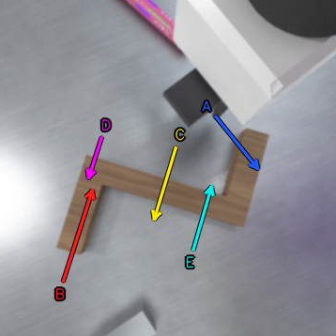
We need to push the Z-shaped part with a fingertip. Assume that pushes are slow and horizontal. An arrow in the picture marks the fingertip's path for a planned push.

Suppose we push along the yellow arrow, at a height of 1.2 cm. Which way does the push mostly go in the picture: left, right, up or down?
down

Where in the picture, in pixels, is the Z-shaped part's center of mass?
[163, 191]

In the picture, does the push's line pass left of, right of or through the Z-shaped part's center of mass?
Through it

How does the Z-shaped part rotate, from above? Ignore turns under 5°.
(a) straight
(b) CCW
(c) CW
a
